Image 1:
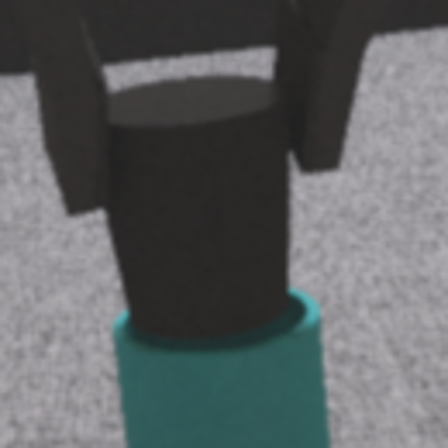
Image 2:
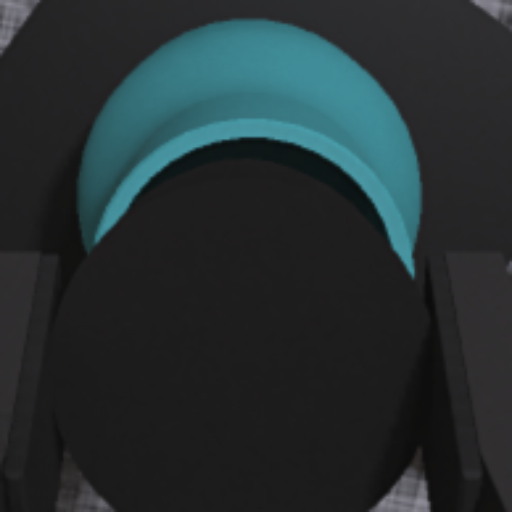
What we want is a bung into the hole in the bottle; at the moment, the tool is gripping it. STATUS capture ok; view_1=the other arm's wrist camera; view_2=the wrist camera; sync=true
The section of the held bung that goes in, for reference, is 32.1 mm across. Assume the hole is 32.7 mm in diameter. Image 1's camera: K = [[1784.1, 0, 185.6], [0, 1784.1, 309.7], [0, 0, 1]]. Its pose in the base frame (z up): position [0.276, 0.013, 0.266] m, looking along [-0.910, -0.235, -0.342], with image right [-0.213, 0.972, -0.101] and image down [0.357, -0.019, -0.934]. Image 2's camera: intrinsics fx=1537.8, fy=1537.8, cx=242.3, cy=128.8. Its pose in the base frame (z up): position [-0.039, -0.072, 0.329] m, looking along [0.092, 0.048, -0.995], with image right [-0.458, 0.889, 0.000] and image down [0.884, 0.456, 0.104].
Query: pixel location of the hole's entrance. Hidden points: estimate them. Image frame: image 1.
(215, 316)
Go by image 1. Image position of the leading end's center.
(208, 309)
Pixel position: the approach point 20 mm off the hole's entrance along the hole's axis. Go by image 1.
(204, 207)
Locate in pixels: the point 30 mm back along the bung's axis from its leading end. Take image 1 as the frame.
(191, 143)
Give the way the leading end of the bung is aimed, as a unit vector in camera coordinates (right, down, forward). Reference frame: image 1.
[0.10, 0.93, 0.34]
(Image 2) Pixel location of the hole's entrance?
(251, 280)
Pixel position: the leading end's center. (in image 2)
(242, 283)
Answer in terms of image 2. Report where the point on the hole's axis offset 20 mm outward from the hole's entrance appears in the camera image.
(252, 321)
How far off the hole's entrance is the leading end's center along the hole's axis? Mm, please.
1.5 mm
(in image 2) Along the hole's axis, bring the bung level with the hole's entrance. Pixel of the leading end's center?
(242, 280)
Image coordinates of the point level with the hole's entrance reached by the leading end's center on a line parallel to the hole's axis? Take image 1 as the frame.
(209, 317)
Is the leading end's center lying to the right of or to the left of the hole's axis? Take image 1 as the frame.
Left
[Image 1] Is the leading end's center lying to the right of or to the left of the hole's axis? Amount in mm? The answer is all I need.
Left, 1.0 mm
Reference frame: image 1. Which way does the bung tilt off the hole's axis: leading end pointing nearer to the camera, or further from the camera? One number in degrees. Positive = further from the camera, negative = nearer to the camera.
0
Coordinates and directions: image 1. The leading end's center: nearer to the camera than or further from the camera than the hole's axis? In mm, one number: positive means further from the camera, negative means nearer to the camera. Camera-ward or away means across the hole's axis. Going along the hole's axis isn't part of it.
-0.2
